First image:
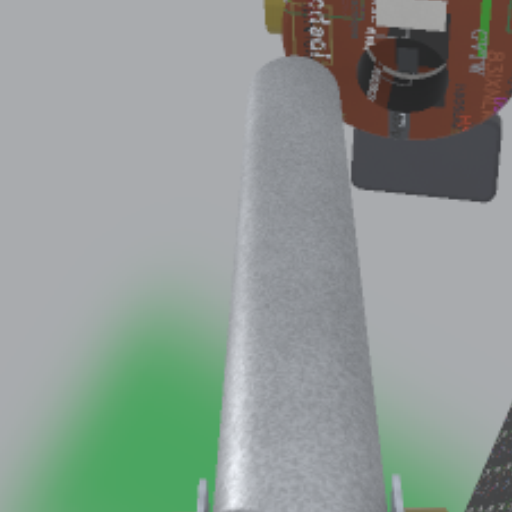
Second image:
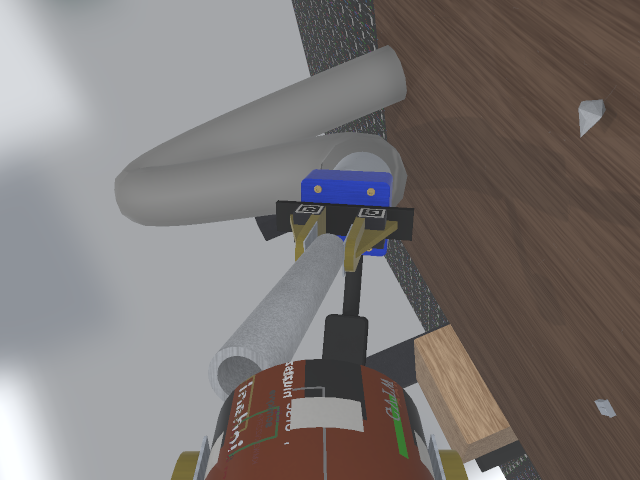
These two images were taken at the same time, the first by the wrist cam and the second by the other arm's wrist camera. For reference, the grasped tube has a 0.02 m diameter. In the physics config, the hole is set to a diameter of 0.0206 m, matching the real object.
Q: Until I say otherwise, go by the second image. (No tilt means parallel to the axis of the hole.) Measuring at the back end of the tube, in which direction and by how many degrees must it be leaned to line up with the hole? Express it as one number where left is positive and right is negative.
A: +14°
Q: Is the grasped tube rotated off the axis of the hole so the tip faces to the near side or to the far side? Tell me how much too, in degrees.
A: near side, 12 degrees
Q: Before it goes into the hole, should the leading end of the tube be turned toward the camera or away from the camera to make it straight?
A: away
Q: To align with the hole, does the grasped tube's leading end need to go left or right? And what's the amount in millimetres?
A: right, 22 mm
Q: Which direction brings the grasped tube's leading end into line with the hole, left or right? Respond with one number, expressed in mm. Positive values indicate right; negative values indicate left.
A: +22
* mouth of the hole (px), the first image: (402, 76)
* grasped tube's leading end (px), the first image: (293, 98)
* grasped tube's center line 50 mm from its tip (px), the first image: (295, 221)
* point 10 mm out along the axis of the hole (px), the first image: (396, 104)
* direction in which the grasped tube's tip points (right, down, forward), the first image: [-0.03, -0.40, 0.92]
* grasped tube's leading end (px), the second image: (241, 379)
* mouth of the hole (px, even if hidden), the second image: (319, 411)
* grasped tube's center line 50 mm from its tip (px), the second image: (289, 308)
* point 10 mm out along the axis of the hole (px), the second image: (319, 382)
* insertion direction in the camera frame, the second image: [0.00, 0.49, -0.87]
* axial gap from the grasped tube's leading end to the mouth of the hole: 11 mm
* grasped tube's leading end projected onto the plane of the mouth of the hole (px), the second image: (234, 411)
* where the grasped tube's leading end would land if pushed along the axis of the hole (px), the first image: (304, 67)
